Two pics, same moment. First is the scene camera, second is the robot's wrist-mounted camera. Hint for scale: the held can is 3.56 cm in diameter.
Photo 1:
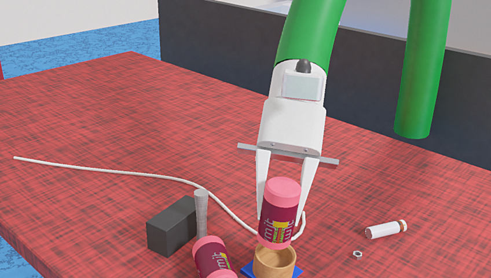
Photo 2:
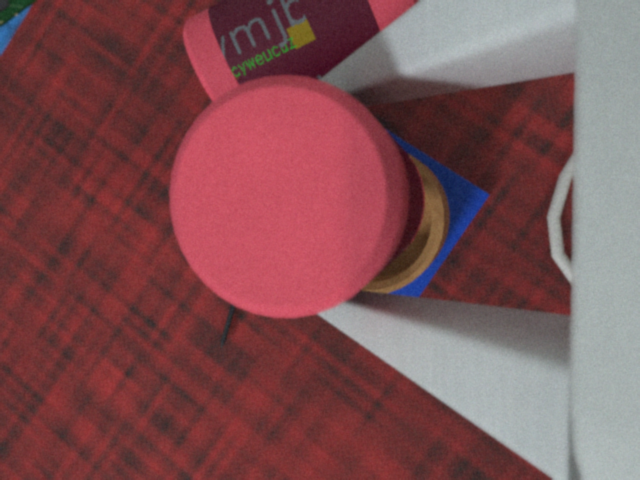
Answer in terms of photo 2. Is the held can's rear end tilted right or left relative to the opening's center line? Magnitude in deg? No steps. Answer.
3° right

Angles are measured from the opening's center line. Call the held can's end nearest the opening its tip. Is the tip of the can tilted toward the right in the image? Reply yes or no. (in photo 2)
no

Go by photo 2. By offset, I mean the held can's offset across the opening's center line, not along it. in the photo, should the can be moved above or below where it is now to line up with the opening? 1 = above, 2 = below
2
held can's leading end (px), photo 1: (273, 239)
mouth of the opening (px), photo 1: (275, 253)
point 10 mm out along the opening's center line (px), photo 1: (277, 246)
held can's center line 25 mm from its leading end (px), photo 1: (277, 220)
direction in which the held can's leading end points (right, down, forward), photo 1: [-0.12, 0.88, 0.46]
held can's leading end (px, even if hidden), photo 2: (354, 201)
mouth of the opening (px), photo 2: (365, 219)
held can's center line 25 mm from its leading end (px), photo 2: (335, 200)
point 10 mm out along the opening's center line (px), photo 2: (358, 220)
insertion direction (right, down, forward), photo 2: [0.27, -0.06, 0.96]
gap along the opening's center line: 17.4 mm
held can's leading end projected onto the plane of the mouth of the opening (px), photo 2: (368, 201)
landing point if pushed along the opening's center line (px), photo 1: (271, 252)

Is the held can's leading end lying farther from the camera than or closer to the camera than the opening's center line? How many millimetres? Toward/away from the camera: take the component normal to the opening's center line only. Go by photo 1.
0.5 mm farther
